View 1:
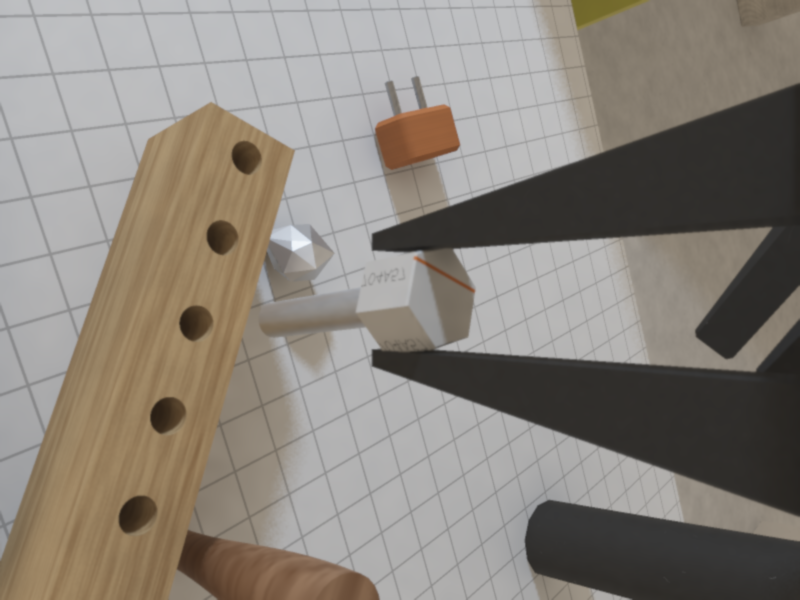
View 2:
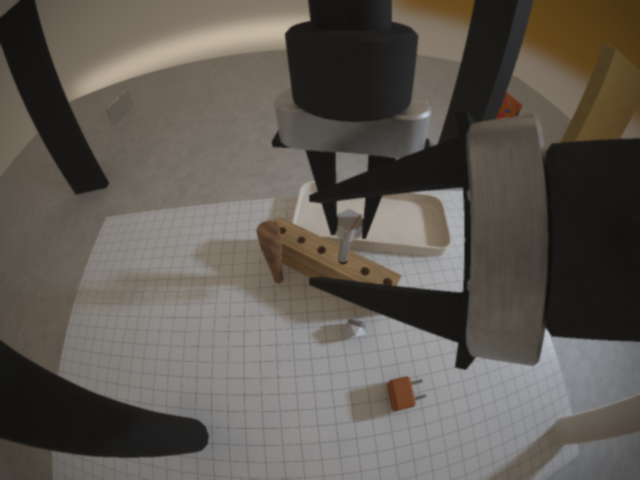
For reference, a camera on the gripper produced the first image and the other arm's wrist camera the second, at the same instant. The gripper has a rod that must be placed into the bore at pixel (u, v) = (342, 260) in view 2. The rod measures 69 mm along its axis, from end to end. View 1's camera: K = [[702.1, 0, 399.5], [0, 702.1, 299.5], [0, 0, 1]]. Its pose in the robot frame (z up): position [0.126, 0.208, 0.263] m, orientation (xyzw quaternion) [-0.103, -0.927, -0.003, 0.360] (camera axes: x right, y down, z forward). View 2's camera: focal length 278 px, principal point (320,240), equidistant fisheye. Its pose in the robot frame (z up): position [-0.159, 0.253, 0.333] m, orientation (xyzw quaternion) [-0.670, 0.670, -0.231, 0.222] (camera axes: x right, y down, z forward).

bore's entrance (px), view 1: (196,323)
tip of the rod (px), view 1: (273,320)
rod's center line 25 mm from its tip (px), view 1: (325,312)
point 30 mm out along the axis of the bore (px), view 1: (243,319)
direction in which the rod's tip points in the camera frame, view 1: [-0.71, 0.10, 0.70]
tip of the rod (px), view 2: (342,257)
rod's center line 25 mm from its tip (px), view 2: (345,245)
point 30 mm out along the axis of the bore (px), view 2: (344,245)
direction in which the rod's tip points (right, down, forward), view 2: [-0.03, 0.55, 0.83]
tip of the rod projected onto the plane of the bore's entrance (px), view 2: (340,269)
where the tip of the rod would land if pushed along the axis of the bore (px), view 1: (233,323)
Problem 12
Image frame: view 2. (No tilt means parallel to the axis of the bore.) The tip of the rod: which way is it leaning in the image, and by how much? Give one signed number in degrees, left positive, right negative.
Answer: 2°
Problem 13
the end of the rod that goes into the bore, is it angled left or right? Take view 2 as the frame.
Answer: left
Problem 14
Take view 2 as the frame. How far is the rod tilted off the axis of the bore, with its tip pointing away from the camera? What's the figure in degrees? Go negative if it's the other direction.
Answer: 4
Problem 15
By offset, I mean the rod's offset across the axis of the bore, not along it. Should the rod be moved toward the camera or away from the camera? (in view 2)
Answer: away from the camera
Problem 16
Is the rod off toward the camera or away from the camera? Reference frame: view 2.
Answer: toward the camera
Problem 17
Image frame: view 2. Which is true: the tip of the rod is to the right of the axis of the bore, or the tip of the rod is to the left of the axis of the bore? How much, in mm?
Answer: 1 mm left
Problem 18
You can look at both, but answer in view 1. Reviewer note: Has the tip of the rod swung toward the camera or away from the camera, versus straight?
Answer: The tip has swung 4° toward the camera.
